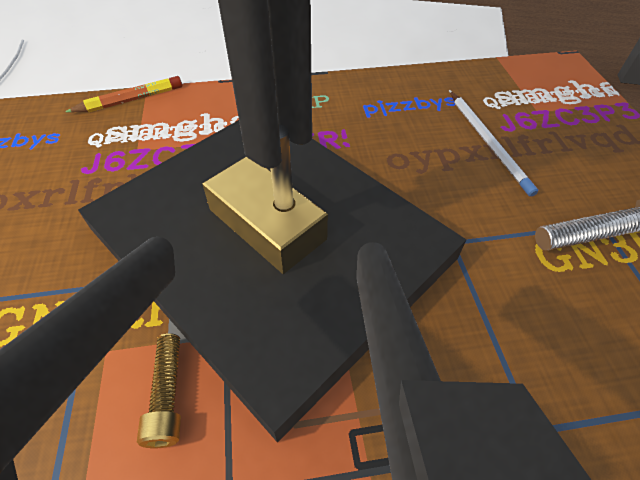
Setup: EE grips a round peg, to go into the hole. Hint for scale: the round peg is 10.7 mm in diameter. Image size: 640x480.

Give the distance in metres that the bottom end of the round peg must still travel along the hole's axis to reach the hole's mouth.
0.0002 m
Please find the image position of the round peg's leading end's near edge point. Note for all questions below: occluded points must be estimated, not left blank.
(284, 209)
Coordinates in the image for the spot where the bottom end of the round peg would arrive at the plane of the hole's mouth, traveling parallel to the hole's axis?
(284, 202)
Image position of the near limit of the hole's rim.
(285, 211)
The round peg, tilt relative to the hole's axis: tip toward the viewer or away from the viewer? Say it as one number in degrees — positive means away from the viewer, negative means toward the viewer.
0
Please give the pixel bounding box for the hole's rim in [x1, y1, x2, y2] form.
[273, 195, 295, 211]
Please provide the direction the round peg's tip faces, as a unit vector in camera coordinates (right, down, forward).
[0.00, 0.61, 0.80]
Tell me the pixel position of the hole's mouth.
(284, 203)
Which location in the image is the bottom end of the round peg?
(284, 202)
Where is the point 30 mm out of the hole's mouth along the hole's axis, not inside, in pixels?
(280, 163)
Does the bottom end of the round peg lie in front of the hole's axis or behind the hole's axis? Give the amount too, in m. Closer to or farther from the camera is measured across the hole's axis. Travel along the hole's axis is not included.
0.0005 m behind
